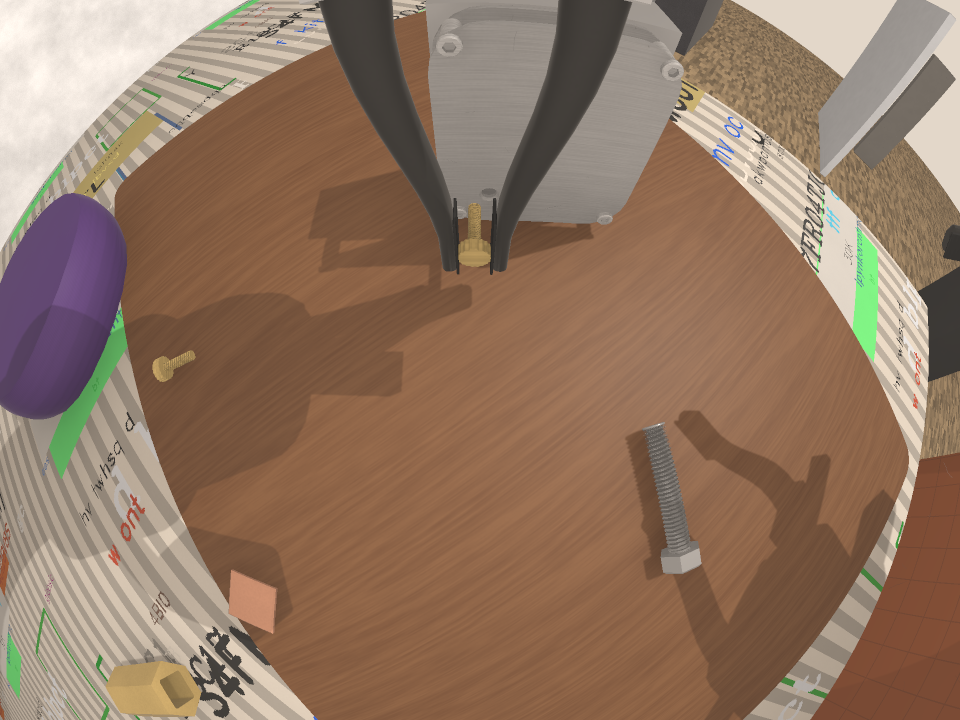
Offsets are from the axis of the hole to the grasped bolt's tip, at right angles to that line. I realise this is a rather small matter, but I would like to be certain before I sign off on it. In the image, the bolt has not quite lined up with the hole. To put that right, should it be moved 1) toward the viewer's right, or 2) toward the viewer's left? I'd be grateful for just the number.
1
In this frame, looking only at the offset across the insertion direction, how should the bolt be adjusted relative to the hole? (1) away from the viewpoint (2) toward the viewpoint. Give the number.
1
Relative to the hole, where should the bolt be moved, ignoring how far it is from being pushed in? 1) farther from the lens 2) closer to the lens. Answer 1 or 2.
1
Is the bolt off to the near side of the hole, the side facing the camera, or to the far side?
near
